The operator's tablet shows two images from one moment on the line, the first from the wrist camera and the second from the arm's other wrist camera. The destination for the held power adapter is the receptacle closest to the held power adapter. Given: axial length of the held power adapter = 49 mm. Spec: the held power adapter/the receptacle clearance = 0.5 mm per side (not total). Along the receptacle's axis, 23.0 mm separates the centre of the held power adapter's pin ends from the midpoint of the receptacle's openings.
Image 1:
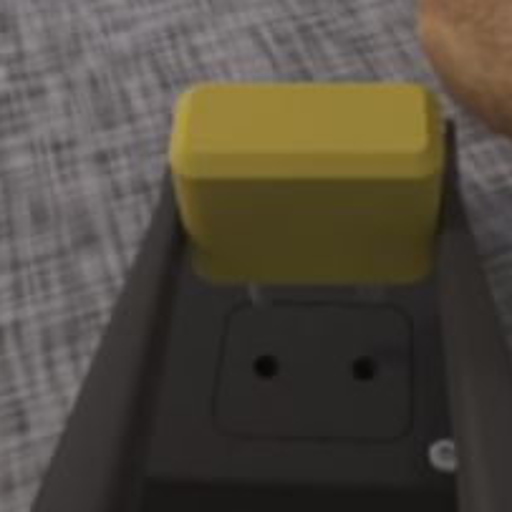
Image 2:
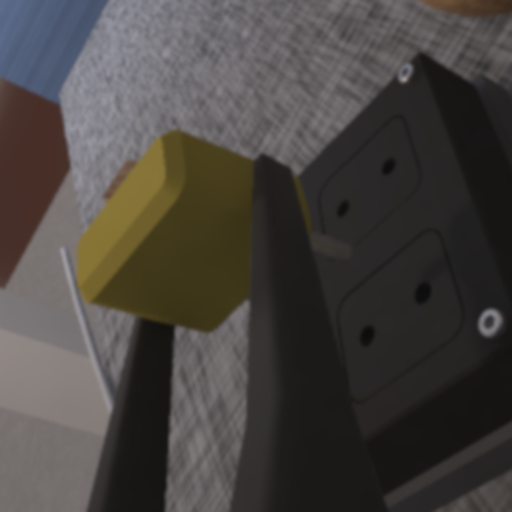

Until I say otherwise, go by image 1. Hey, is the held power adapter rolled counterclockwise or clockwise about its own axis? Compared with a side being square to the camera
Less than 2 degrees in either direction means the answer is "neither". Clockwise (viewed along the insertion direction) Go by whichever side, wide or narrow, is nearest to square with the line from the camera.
Clockwise
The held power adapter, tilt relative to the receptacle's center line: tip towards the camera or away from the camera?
Away
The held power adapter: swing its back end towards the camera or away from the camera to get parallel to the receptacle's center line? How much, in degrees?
Away, 6.7 degrees
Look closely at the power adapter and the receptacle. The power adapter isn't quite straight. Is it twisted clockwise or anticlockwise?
anticlockwise
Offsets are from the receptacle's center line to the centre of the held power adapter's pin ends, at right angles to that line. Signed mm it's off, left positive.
-0.9 mm
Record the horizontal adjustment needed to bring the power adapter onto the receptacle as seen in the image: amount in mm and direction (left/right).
0.9 mm left
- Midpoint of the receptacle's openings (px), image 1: (315, 367)
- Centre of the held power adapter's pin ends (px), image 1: (317, 295)
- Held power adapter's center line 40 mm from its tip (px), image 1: (309, 158)
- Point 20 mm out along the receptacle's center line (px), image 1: (312, 305)
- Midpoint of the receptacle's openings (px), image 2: (394, 315)
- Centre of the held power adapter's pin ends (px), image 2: (318, 279)
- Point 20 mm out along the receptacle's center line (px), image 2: (326, 286)
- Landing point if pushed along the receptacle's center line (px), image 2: (396, 312)
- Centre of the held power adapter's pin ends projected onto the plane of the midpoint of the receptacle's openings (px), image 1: (320, 367)
